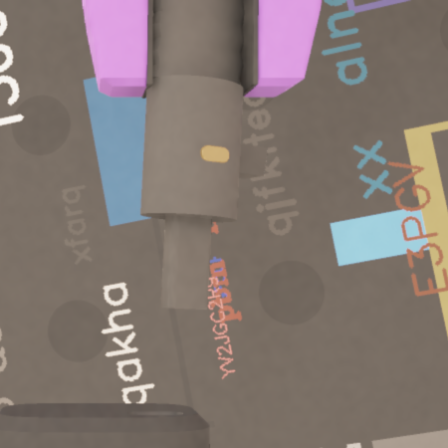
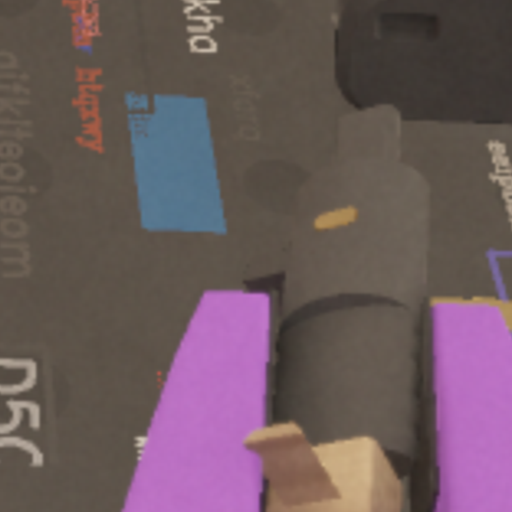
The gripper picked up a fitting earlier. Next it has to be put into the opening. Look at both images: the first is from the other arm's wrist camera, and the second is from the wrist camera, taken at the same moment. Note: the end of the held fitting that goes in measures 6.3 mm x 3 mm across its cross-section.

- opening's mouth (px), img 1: (155, 413)
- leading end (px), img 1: (184, 308)
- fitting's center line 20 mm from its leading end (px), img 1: (191, 155)
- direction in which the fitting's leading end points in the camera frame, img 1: [-0.06, 1.00, -0.04]
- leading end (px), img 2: (368, 120)
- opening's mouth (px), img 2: (407, 27)
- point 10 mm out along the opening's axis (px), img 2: (408, 92)
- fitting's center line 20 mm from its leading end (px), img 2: (356, 262)
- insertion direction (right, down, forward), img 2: [0.09, -0.84, 0.54]
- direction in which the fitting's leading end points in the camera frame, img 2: [0.15, -0.82, 0.56]
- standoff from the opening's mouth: 13.4 mm
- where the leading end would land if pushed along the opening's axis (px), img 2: (369, 33)
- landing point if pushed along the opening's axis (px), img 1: (184, 412)

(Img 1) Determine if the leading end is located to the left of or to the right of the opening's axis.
right

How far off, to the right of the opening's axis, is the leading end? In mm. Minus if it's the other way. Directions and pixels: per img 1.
3.8

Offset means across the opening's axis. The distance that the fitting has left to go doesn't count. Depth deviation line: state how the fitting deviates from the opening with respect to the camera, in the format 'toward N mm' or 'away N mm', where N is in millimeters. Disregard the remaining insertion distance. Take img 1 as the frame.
away 1.3 mm

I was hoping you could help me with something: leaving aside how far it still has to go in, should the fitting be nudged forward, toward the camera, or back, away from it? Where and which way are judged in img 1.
forward

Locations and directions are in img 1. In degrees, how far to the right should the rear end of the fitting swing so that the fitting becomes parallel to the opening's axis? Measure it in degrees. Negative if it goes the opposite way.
-3

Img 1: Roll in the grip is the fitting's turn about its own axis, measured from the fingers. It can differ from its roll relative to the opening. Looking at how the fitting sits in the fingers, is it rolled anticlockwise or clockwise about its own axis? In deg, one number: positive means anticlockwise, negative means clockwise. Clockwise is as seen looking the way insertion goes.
26

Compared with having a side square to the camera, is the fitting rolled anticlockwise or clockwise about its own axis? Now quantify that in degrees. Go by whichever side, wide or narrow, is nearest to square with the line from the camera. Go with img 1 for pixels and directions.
33° anticlockwise

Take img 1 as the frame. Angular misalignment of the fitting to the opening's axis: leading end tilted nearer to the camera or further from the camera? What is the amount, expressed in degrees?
1° further

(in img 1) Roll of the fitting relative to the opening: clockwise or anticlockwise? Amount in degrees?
26° anticlockwise

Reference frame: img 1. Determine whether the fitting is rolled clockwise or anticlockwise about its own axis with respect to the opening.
anticlockwise

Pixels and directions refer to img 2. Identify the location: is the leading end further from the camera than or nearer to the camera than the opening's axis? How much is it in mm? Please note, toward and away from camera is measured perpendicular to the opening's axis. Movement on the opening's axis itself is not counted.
0.4 mm further

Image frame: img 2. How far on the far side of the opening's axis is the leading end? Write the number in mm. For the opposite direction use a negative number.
0.4
